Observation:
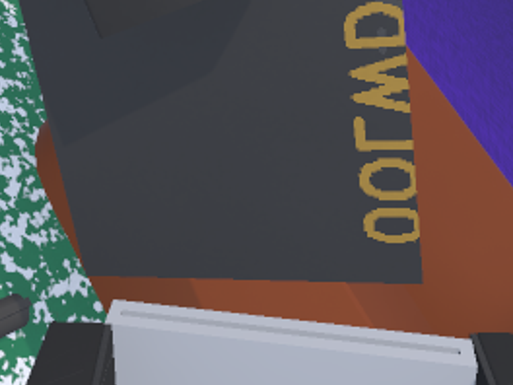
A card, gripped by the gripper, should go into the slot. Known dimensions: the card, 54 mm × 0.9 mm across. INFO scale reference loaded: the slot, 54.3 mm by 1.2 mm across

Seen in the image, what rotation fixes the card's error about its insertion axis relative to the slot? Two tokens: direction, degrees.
anticlockwise 3.4

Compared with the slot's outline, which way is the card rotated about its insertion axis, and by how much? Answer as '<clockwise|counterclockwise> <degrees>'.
clockwise 3.4

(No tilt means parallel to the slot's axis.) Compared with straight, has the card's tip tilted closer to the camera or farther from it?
Closer to the camera.

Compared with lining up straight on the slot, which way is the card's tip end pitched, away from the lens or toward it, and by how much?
Toward the lens, 1.7°

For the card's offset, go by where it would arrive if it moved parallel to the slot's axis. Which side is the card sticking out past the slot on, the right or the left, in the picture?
left

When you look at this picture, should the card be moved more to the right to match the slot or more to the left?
right

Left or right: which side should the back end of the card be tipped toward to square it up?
Right

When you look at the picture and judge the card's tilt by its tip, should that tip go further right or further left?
The tip should go further left.

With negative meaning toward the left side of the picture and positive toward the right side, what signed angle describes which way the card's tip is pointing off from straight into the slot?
+8.3°
